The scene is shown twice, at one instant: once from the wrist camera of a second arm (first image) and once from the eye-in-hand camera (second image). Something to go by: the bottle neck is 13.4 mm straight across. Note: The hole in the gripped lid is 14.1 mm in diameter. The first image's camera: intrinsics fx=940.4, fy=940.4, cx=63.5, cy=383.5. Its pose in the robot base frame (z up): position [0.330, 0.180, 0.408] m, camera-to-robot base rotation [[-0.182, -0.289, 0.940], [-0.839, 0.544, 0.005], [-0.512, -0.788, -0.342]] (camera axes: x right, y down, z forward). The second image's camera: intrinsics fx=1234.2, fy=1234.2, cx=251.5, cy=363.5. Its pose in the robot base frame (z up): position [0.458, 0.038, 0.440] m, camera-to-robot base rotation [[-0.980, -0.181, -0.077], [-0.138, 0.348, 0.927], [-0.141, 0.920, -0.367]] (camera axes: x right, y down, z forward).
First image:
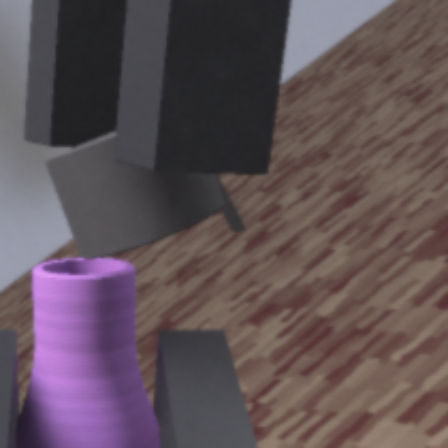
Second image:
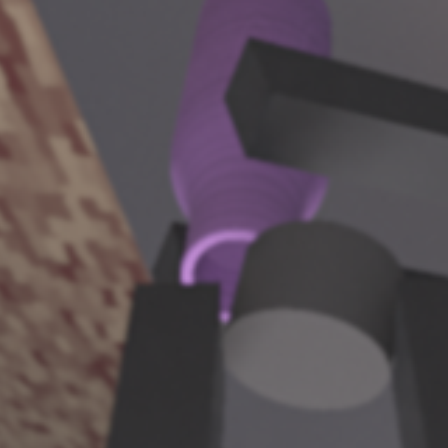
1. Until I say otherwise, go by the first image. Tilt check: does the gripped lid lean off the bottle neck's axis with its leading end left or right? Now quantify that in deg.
right, 19 degrees

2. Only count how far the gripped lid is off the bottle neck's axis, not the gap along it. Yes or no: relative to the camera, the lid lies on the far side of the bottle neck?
No

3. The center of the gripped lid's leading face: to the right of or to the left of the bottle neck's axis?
right

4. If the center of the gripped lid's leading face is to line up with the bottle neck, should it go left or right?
left
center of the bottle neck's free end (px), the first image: (83, 266)
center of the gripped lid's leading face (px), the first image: (151, 231)
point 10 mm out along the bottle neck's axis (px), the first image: (82, 189)
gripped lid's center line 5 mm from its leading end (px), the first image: (138, 192)
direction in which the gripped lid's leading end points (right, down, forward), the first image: [0.36, 0.90, 0.25]
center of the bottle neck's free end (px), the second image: (237, 277)
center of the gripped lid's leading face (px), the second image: (323, 272)
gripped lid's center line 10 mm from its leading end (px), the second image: (308, 343)
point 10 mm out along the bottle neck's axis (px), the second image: (232, 328)
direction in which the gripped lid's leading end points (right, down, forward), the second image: [0.20, -0.81, 0.54]
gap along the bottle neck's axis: 5.5 mm
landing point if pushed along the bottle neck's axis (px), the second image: (324, 245)
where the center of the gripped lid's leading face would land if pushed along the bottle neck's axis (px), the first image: (151, 276)

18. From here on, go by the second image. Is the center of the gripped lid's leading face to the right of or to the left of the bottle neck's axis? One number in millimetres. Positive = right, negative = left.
9.9

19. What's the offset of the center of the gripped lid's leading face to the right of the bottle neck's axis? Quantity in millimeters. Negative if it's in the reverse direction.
9.9
